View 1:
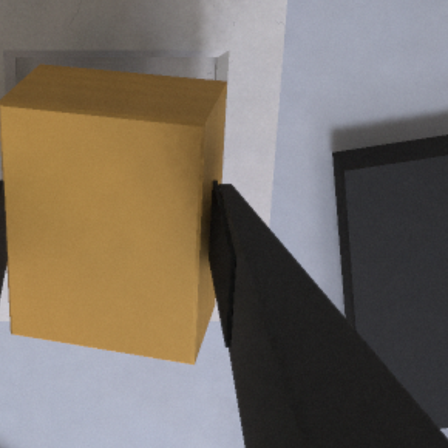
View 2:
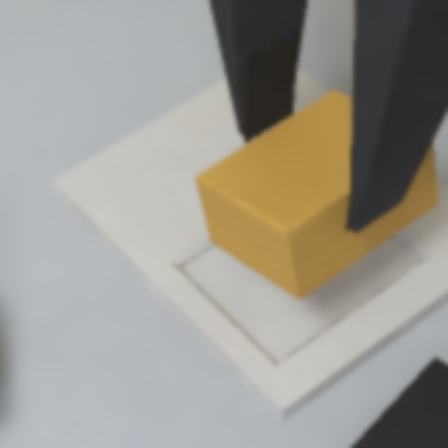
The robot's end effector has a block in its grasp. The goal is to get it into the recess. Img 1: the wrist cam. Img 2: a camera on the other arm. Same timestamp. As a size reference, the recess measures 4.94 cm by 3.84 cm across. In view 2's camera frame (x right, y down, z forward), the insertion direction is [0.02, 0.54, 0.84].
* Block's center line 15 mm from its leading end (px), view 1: (108, 223)
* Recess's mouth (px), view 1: (115, 179)
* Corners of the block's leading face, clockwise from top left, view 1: (43, 66), (224, 82), (212, 300), (50, 276)
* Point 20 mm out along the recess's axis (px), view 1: (116, 225)
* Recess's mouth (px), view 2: (301, 257)
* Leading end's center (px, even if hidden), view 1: (130, 186)
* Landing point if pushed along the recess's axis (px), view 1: (129, 161)
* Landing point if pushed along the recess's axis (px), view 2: (319, 256)
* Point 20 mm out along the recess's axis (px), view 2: (305, 205)
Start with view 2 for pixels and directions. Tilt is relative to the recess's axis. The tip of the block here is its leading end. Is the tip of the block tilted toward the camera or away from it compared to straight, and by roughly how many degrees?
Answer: Toward the camera, 11°
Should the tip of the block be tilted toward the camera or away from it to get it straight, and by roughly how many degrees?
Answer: Away from the camera, 11°
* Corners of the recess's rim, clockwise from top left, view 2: (178, 260), (322, 168), (424, 254), (277, 356)
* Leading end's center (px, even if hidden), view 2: (323, 225)
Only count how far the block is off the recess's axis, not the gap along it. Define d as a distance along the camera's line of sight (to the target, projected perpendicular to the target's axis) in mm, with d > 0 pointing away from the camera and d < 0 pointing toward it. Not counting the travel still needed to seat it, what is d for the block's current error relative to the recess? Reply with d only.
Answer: 1.0
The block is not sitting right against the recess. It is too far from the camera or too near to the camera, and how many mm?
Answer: Too far from the camera, by 1.0 mm.
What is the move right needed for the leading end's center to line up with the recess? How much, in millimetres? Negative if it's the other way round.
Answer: -4.7
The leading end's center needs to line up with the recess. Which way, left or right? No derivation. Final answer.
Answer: Left
